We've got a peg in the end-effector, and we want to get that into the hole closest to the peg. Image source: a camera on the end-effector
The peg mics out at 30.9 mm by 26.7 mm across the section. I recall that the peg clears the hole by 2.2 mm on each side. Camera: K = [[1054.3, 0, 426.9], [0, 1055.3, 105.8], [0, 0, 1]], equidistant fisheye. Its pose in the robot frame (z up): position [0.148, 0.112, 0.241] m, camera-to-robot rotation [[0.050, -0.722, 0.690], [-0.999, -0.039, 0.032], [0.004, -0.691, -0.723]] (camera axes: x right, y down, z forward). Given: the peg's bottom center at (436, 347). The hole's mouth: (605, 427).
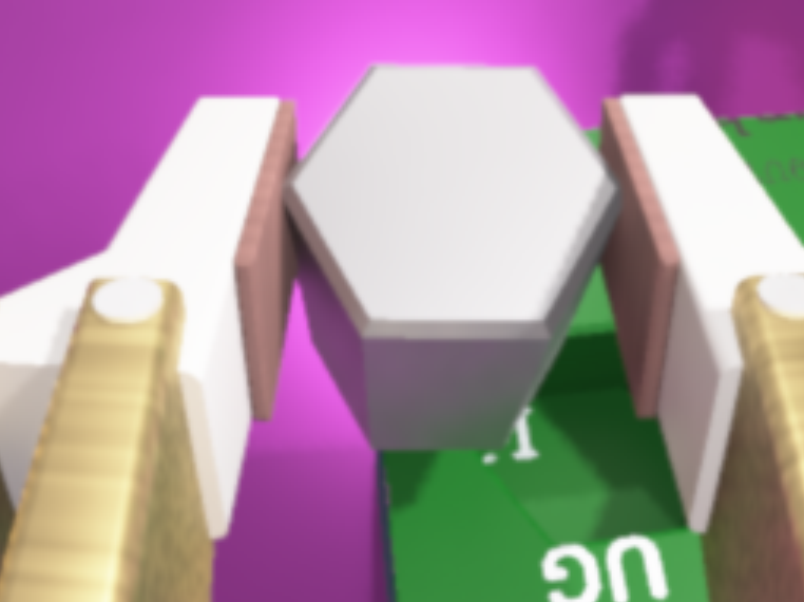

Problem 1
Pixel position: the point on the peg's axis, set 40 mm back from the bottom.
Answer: (453, 205)

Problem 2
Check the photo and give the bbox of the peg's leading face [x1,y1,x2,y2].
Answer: [329, 257, 542, 443]

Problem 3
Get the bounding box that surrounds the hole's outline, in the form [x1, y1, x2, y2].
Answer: [478, 325, 726, 541]

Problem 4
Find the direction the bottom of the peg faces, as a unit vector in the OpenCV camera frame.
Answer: [-0.03, 0.52, 0.85]

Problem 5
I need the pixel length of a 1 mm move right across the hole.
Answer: 7.4

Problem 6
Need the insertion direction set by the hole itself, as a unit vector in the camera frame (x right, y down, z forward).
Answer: [0.00, 0.69, 0.72]

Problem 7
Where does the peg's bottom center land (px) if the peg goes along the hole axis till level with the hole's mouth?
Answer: (435, 399)

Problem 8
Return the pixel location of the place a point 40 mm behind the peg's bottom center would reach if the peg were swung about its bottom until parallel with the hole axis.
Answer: (440, 128)

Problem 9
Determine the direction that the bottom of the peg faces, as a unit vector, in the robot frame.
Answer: [0.21, 0.04, -0.98]

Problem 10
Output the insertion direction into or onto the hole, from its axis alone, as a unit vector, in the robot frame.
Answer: [0.00, 0.00, -1.00]

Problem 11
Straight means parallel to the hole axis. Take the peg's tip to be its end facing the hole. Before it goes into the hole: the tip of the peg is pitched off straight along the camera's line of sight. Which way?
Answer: Away from the lens

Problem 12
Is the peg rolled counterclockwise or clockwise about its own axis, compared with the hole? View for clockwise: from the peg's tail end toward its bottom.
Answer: clockwise

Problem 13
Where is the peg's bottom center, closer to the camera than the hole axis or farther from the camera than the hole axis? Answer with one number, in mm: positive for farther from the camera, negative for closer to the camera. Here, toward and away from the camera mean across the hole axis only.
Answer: 0.1

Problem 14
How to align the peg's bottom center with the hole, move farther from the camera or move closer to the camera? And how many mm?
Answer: closer, 0.1 mm

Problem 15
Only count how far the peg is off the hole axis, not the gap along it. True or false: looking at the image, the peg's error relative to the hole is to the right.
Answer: False

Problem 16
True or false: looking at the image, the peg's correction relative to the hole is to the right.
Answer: True

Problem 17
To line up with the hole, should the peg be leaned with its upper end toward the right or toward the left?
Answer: Its upper end should be leaned toward the left.

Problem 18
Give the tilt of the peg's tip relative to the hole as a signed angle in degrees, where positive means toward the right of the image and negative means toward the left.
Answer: -4°
